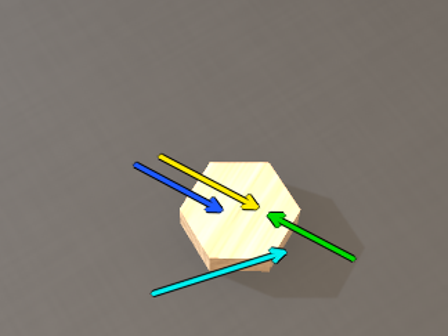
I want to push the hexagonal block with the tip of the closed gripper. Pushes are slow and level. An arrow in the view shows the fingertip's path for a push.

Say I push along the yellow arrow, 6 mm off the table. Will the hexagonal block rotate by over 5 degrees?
Yes
